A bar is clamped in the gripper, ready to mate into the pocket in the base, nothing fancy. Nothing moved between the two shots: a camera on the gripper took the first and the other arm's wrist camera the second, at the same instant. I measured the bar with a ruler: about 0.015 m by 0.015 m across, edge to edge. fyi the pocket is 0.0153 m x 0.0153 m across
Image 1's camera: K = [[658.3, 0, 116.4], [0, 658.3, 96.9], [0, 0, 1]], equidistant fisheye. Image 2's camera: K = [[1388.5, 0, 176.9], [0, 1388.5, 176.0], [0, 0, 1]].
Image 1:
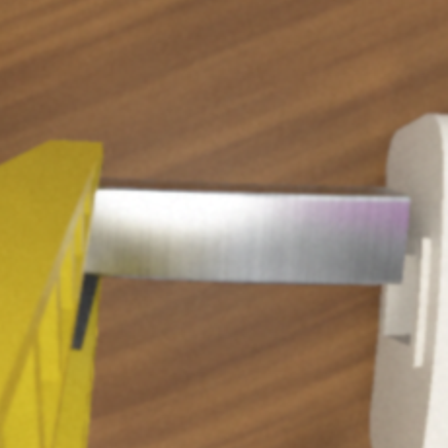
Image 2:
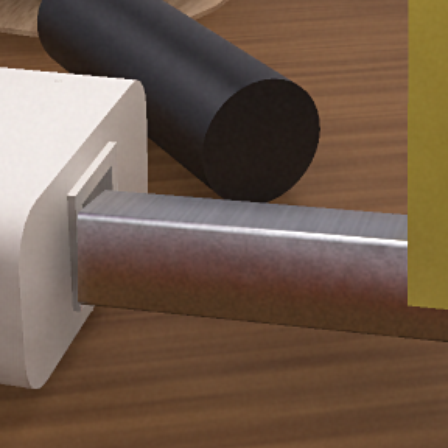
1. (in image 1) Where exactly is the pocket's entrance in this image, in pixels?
(399, 298)

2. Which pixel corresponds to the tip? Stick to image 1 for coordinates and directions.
(392, 233)

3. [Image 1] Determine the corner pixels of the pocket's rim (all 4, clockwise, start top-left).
(389, 254), (416, 255), (410, 346), (383, 334)

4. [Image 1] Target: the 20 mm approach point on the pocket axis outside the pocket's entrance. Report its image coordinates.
(290, 296)

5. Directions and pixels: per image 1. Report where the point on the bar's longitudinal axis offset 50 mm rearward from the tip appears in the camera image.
(103, 224)

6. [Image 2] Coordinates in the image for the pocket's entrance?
(98, 225)

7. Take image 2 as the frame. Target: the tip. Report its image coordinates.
(92, 245)

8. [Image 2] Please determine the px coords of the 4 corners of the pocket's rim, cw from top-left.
(111, 165), (114, 244), (85, 287), (82, 204)

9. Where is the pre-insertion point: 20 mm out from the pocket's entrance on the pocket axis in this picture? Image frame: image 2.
(215, 239)

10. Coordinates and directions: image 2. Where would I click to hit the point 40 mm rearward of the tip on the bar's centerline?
(344, 269)

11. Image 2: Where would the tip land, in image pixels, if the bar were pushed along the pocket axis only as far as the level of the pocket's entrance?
(75, 243)

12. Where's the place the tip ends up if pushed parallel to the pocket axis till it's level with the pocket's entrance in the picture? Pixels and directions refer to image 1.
(407, 233)

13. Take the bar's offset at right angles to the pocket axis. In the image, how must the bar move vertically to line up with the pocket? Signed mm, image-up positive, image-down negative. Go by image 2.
+3.4 mm

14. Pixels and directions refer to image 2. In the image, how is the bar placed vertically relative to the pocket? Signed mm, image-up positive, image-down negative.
-3.4 mm

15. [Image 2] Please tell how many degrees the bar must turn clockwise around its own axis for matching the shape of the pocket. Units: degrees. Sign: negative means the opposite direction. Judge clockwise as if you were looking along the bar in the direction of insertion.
-11

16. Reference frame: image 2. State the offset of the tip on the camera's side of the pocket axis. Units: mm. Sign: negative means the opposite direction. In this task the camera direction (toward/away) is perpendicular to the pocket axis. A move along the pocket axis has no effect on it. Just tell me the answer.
11.2

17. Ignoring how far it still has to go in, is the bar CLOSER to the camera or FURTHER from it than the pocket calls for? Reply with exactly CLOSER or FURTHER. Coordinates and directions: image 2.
CLOSER

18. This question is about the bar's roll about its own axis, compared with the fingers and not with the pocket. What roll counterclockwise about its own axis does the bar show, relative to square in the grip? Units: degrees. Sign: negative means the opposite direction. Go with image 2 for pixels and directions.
16

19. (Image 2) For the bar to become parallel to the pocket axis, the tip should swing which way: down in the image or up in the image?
up

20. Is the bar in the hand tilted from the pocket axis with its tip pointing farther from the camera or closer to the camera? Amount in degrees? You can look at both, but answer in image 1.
farther, 1°
